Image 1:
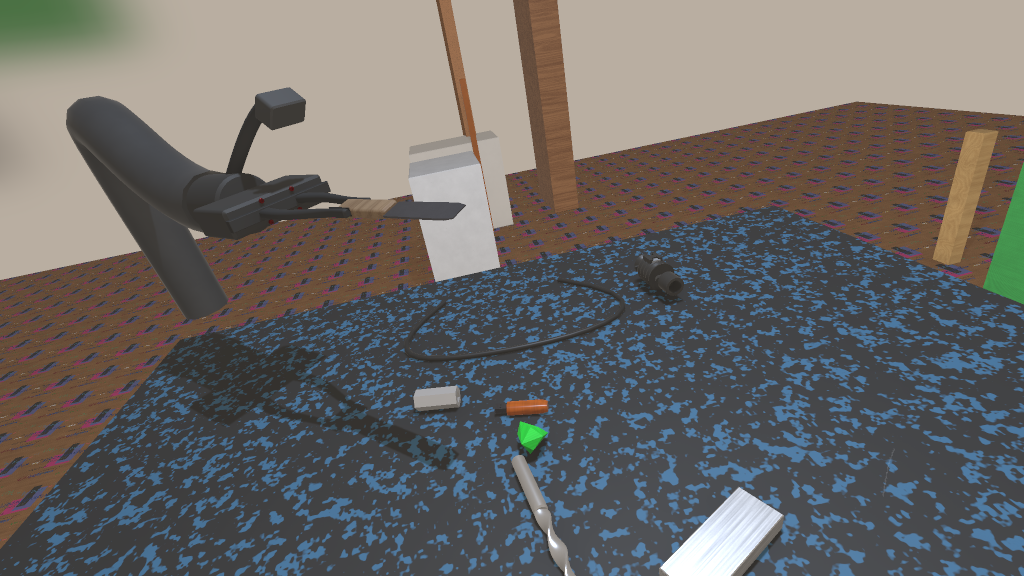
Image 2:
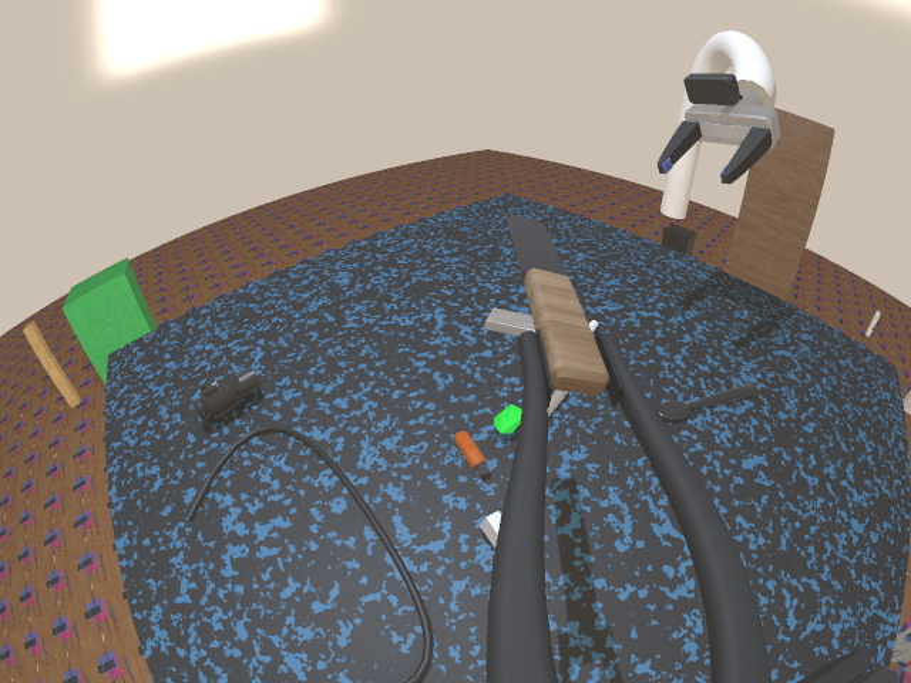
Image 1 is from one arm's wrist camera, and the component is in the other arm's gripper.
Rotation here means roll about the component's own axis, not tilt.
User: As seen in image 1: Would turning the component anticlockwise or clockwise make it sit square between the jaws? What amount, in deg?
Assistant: 12° clockwise
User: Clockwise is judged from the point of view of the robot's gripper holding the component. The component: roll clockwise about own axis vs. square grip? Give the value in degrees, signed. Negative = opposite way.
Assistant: 12
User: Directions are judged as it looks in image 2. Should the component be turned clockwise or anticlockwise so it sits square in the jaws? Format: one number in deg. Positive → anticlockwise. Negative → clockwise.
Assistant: 12
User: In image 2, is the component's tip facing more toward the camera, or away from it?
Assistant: away
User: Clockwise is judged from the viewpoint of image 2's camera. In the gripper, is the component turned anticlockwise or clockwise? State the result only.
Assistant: clockwise
